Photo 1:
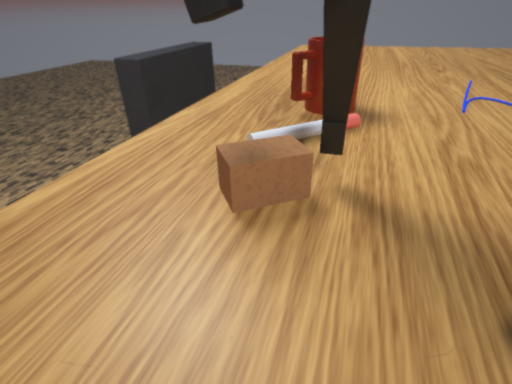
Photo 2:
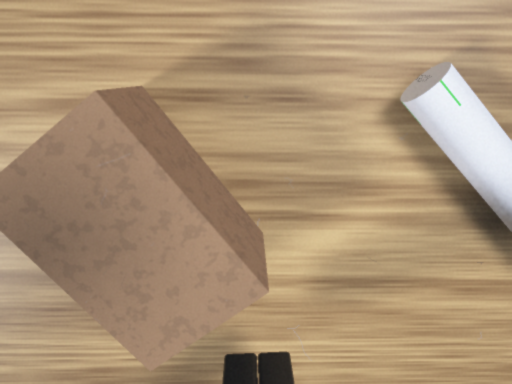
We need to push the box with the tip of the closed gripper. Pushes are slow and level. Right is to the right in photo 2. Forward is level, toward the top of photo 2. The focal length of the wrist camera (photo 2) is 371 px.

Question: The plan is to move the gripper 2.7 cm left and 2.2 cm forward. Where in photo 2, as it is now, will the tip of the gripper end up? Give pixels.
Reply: [163, 315]

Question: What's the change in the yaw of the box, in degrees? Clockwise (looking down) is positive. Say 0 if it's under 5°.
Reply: 17

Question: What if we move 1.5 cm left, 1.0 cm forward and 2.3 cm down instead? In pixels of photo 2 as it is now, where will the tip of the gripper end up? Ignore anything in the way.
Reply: [212, 303]

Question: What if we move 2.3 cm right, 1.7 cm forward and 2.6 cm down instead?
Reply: [320, 279]
